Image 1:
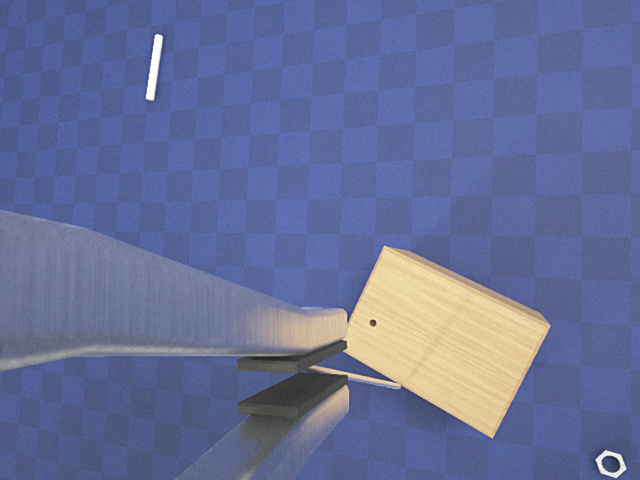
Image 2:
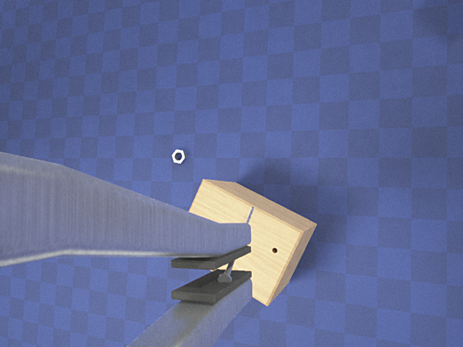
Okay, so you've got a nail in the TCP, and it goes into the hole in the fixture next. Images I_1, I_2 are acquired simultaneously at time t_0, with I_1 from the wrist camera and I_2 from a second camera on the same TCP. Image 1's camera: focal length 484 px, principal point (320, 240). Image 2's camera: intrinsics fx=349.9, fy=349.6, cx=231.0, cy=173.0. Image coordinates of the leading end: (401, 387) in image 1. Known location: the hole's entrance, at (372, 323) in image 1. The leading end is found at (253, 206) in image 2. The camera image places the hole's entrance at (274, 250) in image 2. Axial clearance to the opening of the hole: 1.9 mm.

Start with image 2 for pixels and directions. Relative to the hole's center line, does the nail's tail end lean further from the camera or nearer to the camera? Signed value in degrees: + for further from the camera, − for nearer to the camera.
-5

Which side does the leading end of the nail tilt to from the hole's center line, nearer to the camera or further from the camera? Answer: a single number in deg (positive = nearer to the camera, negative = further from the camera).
-5

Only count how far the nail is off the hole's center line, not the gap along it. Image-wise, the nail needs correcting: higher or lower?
Lower

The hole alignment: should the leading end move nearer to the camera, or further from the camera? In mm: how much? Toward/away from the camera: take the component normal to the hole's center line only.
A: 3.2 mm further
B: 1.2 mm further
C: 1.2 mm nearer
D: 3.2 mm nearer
D

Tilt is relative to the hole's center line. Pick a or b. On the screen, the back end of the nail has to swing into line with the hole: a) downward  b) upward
b

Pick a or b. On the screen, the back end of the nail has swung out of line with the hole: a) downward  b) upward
a
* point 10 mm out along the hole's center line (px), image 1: (365, 325)
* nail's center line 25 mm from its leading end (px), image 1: (373, 381)
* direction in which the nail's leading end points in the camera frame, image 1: [0.50, 0.32, 0.80]
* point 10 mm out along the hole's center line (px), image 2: (269, 253)
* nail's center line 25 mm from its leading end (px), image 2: (247, 222)
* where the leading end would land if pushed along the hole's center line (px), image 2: (254, 206)
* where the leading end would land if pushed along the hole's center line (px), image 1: (402, 385)
